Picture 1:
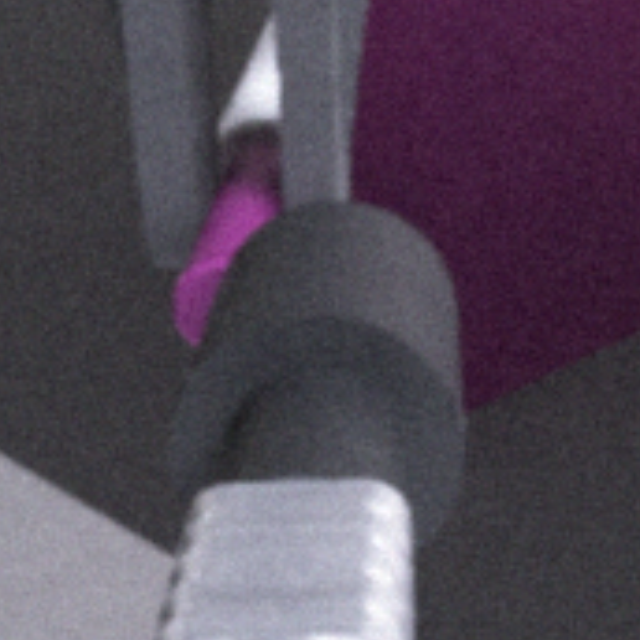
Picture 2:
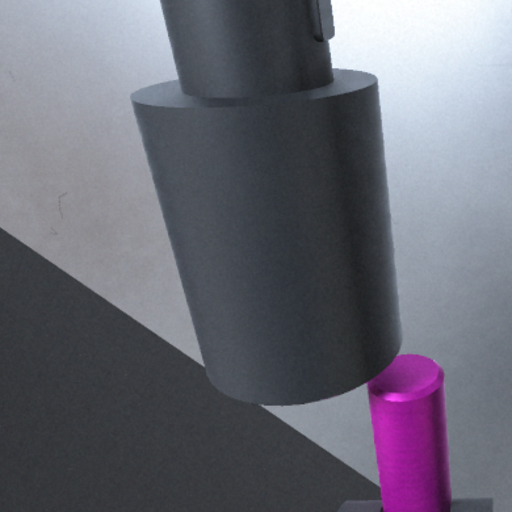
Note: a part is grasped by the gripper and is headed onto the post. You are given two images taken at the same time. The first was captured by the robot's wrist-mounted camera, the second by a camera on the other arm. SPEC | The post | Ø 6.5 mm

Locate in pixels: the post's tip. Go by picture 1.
(221, 309)

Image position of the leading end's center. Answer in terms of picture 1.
(335, 315)

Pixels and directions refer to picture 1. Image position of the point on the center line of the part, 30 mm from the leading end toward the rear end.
(304, 540)

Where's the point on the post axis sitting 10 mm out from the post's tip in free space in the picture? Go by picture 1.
(202, 367)

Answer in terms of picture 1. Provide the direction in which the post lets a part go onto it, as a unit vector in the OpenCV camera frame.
[0.00, -0.22, 0.98]

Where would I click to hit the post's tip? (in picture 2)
(405, 372)

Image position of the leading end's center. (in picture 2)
(308, 348)

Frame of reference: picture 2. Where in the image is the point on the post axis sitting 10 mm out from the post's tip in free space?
(394, 264)

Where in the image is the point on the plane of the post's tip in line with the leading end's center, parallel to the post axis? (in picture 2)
(313, 377)

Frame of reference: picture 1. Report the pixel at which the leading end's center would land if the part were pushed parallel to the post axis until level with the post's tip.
(337, 300)

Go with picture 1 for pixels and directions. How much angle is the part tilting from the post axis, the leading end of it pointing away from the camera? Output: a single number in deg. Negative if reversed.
0.0

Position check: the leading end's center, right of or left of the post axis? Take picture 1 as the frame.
Right

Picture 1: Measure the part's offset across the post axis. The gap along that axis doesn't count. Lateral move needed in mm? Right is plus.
-7.2 mm

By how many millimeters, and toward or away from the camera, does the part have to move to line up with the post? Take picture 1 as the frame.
2.3 mm away from the camera.

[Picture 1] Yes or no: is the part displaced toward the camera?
Yes
